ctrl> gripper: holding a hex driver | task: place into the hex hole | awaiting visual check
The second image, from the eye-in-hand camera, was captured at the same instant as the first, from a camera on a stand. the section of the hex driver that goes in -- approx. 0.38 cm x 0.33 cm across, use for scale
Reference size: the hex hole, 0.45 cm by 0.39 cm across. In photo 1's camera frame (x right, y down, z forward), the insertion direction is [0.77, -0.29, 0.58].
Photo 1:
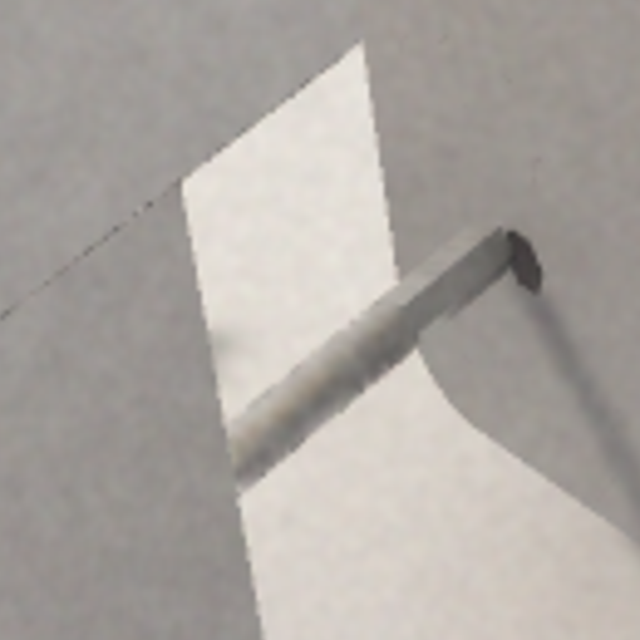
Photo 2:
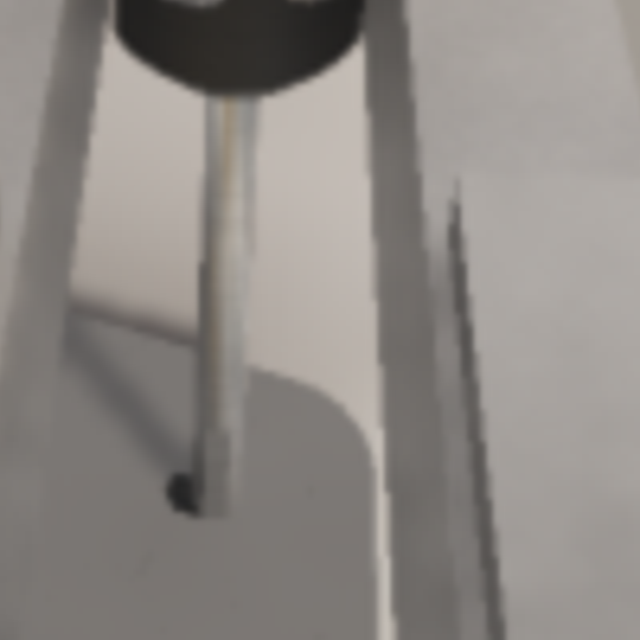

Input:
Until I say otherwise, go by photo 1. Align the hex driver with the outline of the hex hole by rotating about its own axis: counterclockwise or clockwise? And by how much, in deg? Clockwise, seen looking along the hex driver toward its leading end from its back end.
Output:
Hard to tell from this view: probably between 8.0° clockwise and 29.0° counterclockwise. A closer look or another angle would help.
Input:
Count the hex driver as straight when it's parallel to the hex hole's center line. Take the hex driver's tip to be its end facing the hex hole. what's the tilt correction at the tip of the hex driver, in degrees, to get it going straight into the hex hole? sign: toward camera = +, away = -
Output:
+16.3°
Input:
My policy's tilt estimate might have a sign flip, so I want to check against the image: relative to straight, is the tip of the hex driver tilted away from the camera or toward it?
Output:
The tip is tilted away from the camera.
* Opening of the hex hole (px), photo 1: (523, 262)
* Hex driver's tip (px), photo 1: (494, 243)
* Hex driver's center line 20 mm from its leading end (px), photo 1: (288, 413)
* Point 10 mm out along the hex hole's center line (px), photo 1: (384, 326)
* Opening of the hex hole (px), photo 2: (188, 494)
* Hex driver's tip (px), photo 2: (215, 503)
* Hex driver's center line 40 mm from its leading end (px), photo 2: (232, 108)
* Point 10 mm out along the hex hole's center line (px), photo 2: (234, 413)
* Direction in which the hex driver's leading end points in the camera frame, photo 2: [-0.07, 0.86, 0.51]
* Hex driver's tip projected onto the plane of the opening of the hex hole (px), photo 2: (211, 508)
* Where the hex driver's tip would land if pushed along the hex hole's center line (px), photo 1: (503, 239)
